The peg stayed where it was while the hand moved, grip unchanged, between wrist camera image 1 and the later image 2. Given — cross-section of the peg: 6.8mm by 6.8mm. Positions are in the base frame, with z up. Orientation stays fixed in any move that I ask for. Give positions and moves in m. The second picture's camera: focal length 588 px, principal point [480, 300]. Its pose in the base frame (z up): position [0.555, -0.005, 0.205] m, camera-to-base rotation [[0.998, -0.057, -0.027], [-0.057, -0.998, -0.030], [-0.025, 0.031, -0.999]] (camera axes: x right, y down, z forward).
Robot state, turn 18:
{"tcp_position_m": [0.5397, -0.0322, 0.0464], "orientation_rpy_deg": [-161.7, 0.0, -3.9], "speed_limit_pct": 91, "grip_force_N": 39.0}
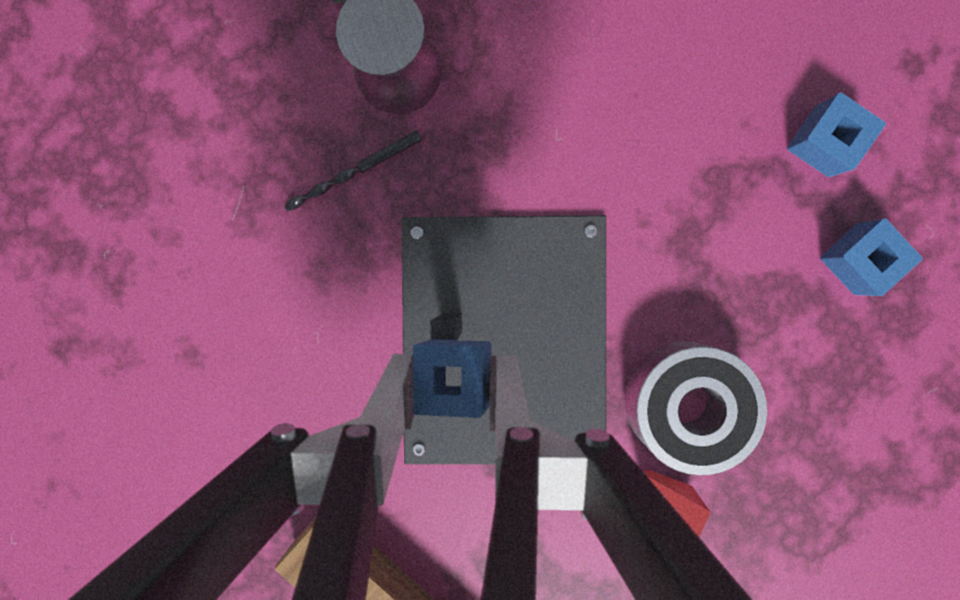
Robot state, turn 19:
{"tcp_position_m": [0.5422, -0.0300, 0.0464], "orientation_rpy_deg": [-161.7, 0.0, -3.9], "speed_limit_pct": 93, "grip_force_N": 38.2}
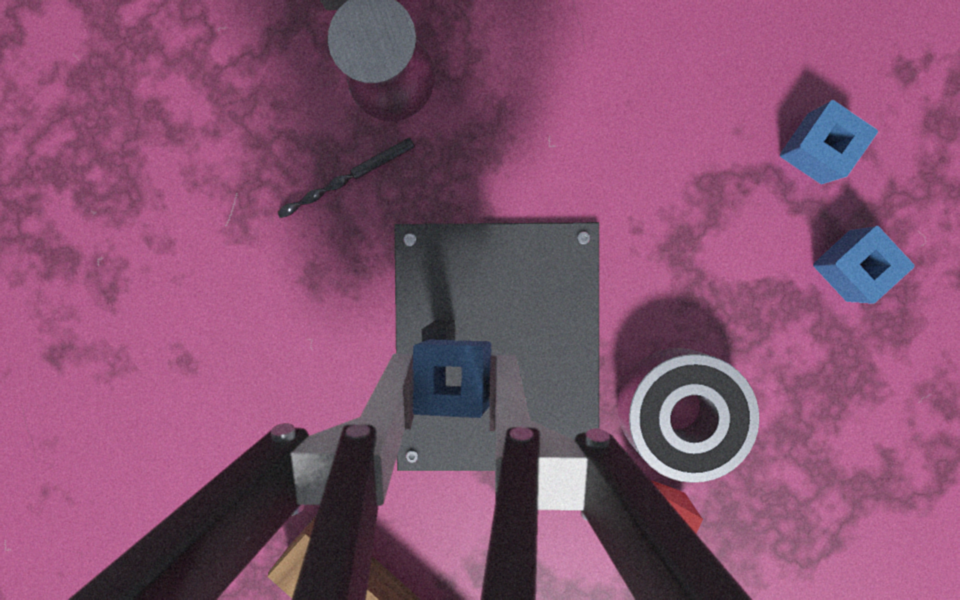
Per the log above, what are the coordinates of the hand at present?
[0.5422, -0.0300, 0.0464]
